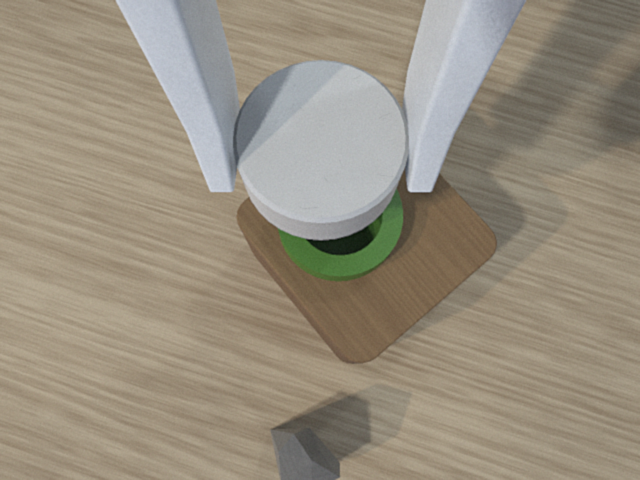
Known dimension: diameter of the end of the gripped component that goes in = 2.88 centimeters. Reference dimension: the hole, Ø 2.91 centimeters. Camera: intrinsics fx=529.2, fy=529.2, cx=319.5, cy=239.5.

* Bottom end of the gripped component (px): (320, 201)
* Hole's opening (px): (339, 213)
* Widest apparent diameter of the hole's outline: 86 px
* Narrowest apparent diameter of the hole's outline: 82 px
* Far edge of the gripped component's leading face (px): (325, 164)
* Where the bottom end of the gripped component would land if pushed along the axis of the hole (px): (320, 213)
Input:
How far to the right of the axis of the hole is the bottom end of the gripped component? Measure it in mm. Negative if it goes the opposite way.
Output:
-6.5
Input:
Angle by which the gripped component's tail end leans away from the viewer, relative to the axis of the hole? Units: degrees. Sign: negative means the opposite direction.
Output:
1
